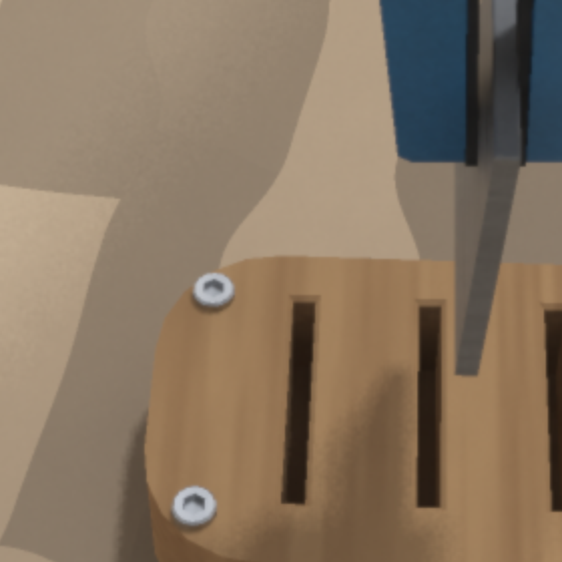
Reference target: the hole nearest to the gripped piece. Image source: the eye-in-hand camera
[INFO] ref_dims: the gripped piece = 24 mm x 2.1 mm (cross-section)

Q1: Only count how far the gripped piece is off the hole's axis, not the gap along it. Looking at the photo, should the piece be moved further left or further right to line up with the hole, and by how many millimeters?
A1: Further left, 2 mm
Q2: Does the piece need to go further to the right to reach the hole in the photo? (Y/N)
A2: N
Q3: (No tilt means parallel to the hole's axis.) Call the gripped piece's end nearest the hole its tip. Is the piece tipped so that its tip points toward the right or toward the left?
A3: Its tip points toward the left.
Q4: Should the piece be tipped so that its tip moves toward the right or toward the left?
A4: Its tip should move toward the right.
